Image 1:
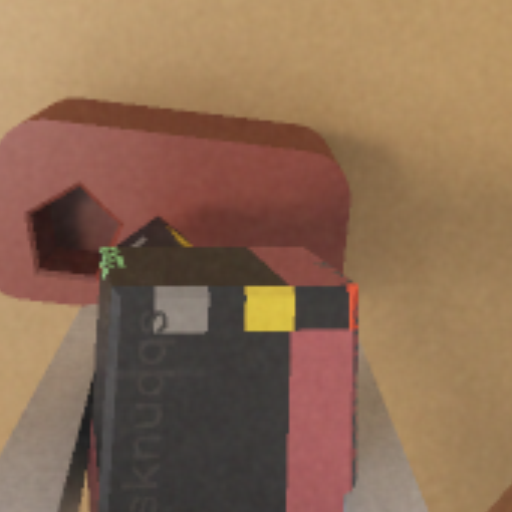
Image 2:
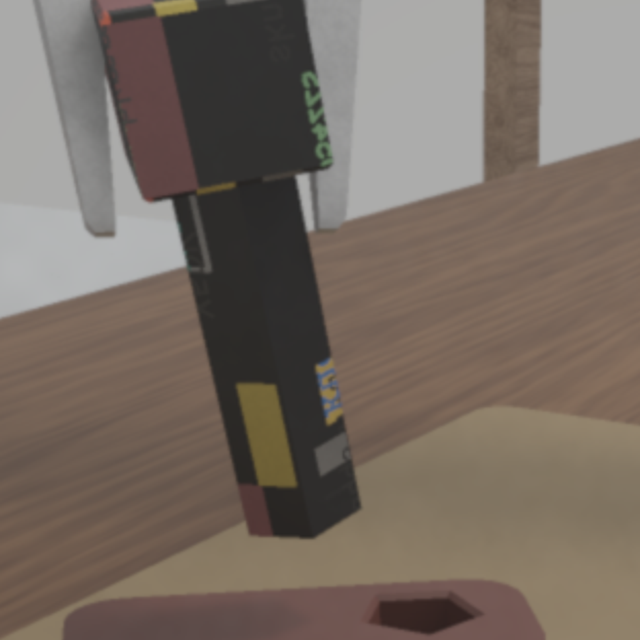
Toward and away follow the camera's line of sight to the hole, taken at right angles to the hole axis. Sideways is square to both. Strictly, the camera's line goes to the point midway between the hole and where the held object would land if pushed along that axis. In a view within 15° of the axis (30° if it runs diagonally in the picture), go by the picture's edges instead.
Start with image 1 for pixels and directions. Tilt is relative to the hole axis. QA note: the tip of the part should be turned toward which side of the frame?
Right
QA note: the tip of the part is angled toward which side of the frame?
Left
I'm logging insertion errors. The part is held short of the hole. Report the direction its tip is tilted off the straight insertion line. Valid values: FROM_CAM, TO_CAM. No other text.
FROM_CAM
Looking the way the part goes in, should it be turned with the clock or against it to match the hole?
With it
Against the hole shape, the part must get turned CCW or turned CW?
CW
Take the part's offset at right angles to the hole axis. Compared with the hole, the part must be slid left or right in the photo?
Left
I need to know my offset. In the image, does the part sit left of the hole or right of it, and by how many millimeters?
Right of it, 18.6 mm
